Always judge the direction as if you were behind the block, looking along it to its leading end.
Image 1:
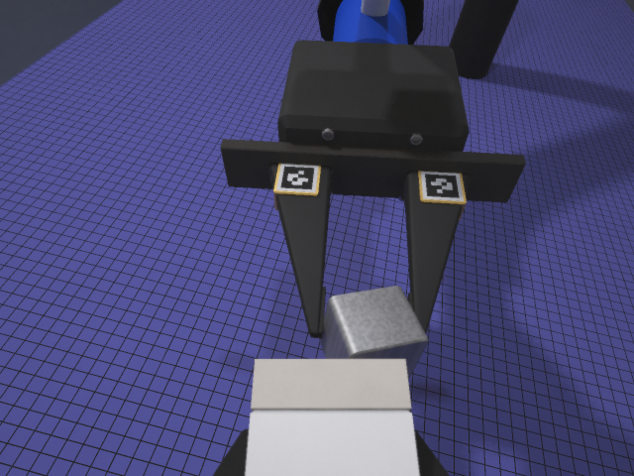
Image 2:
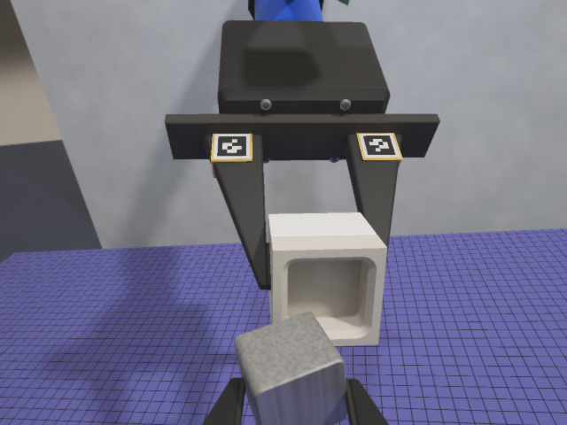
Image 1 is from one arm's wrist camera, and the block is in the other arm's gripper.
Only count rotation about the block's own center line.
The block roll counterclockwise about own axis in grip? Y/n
yes
